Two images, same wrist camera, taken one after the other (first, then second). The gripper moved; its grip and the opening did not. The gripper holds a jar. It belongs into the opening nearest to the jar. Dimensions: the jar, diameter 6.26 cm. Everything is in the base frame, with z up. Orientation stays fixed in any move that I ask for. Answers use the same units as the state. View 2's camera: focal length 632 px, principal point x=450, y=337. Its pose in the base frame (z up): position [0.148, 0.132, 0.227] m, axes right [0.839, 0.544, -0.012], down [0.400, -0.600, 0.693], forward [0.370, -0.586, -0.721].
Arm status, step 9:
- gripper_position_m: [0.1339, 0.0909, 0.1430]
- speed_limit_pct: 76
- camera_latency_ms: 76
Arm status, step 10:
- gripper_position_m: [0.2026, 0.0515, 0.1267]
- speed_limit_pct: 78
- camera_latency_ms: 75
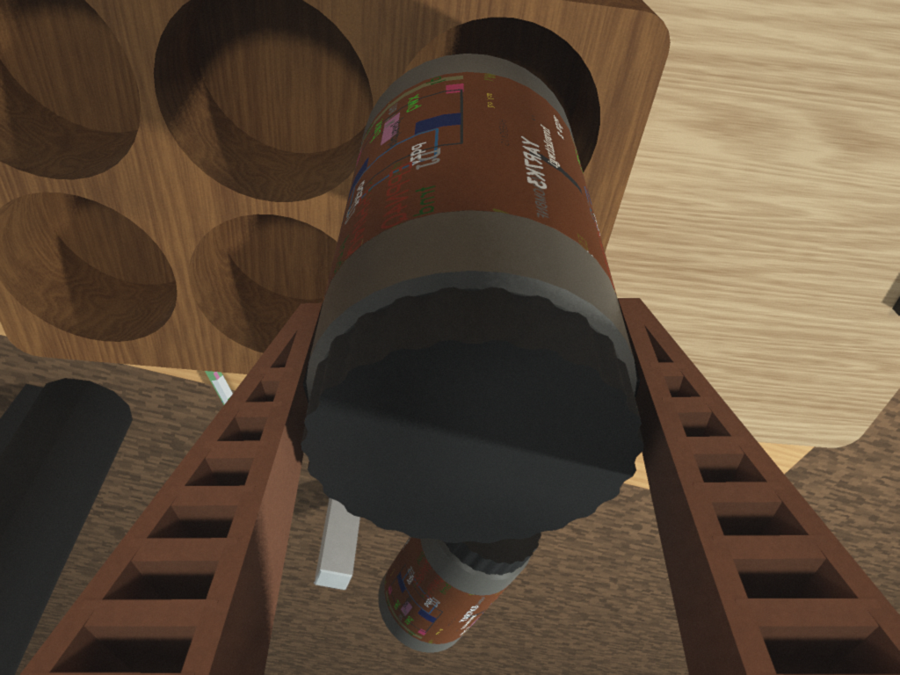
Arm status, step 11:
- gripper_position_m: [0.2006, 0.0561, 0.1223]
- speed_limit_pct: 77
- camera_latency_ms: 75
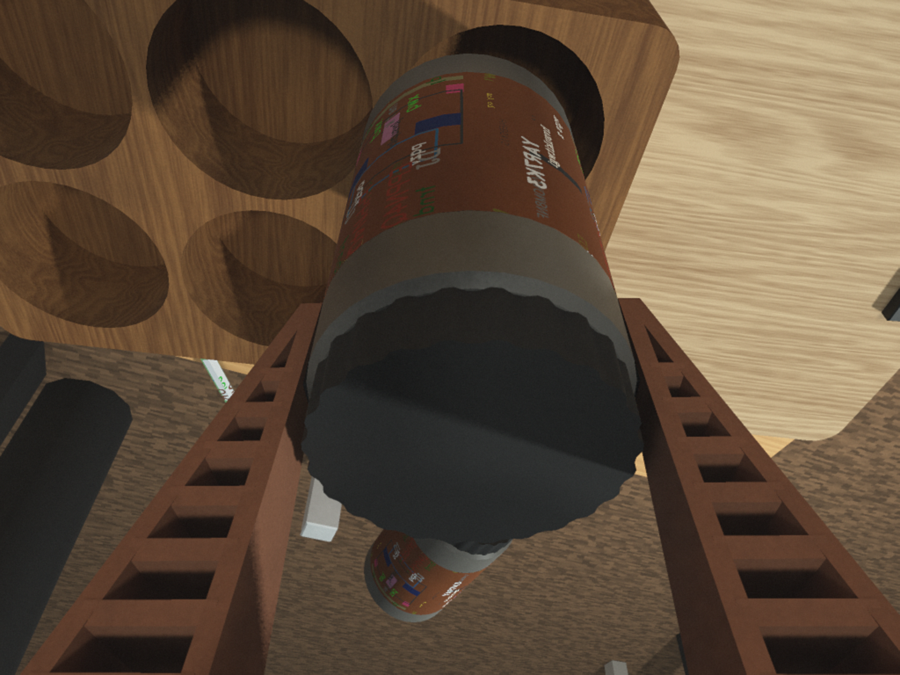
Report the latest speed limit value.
77%

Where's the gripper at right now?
[0.2006, 0.0561, 0.1223]

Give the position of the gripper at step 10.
[0.2026, 0.0515, 0.1267]

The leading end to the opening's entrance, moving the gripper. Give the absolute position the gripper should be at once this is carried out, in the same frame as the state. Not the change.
[0.2049, 0.0652, 0.1199]
